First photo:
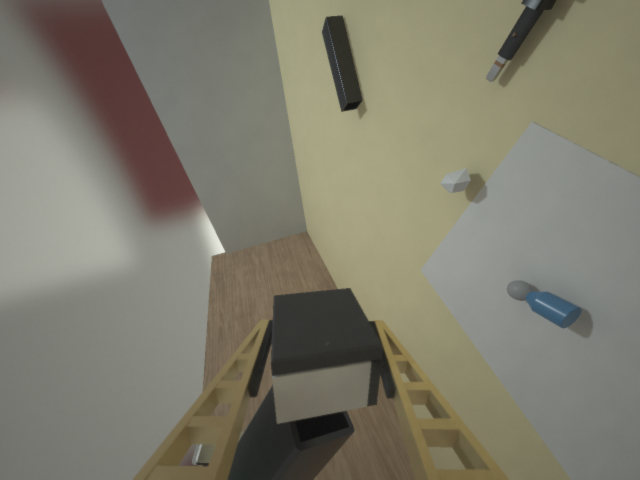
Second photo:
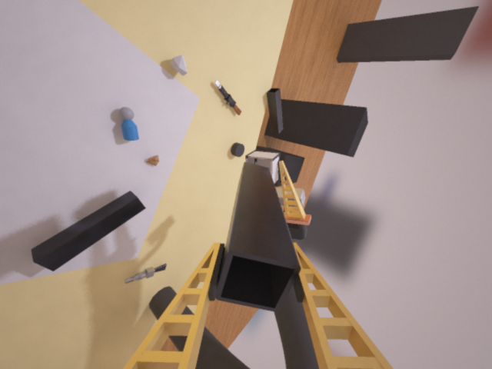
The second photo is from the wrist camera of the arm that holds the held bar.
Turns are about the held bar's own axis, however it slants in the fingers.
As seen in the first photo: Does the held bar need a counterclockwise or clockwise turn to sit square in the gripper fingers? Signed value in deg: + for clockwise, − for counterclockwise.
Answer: 16
